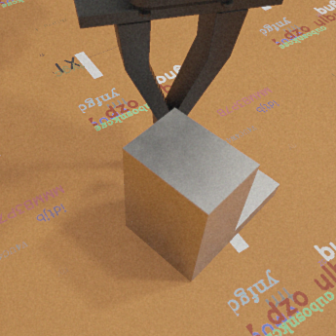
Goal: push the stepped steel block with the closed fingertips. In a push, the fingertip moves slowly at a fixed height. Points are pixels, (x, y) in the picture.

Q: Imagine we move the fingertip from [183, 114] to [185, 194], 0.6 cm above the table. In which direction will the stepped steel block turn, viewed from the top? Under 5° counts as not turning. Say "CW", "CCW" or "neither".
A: CW
